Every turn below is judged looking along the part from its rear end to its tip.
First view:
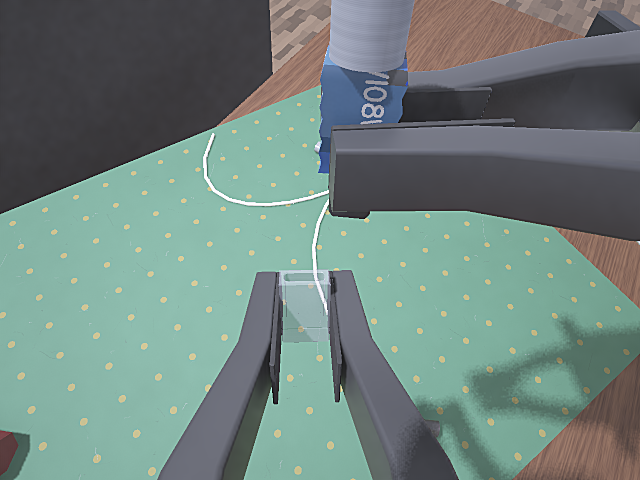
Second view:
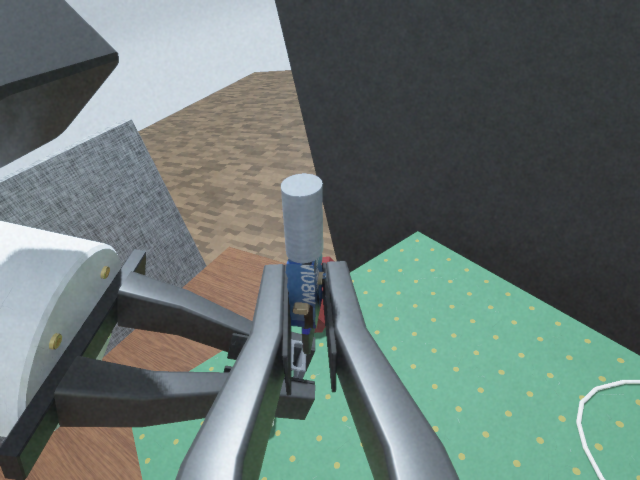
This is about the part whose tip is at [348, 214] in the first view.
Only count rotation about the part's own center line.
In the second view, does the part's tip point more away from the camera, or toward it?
Away

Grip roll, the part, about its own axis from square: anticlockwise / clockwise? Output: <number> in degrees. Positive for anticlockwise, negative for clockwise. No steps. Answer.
-12
